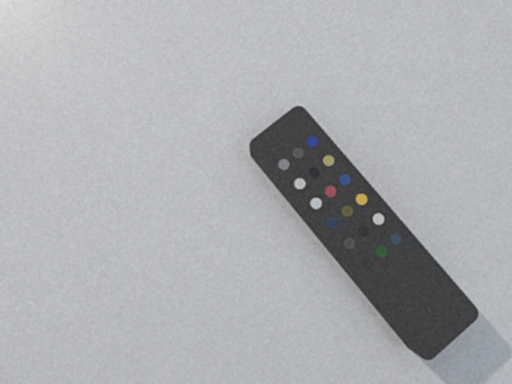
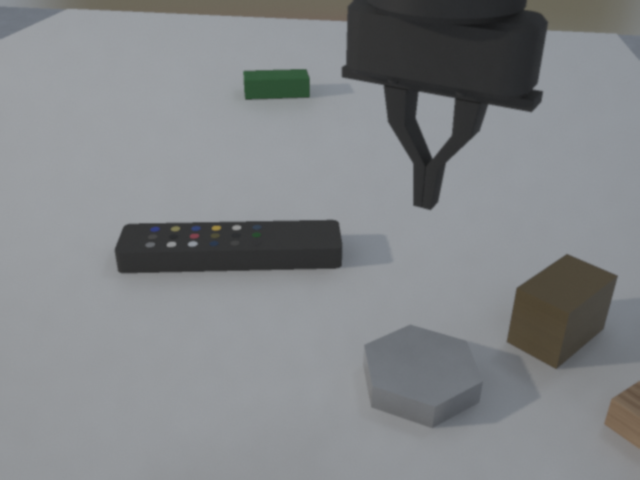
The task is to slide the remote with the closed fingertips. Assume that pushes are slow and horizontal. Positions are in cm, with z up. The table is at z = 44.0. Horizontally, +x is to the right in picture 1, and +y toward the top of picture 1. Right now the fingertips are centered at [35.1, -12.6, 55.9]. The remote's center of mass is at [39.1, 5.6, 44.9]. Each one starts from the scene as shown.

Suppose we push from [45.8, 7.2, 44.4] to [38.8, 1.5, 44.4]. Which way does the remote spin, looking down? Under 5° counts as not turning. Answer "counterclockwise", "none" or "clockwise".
clockwise

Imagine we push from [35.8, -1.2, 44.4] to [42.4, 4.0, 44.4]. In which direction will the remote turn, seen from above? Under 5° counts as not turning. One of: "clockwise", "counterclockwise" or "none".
counterclockwise

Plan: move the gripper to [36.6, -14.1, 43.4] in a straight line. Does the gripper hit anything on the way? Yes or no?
Yes

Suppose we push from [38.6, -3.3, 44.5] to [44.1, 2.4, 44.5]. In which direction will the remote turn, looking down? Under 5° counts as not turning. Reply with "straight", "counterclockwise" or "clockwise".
counterclockwise

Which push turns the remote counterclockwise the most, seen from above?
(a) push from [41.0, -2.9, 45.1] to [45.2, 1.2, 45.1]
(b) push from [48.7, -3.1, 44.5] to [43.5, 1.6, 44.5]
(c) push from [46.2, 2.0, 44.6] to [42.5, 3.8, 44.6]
(a)

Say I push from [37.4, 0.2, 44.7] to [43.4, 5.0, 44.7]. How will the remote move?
It slides, and turns counterclockwise by about 35° (seen from above).

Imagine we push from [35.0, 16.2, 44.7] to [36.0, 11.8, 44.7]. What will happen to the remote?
It slides along with almost no turn.

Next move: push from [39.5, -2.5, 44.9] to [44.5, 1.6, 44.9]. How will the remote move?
It slides, and turns counterclockwise by about 25° (seen from above).

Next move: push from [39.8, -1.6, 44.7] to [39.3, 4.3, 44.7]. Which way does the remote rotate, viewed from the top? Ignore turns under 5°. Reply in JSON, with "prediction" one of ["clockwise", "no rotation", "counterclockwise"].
{"prediction": "counterclockwise"}
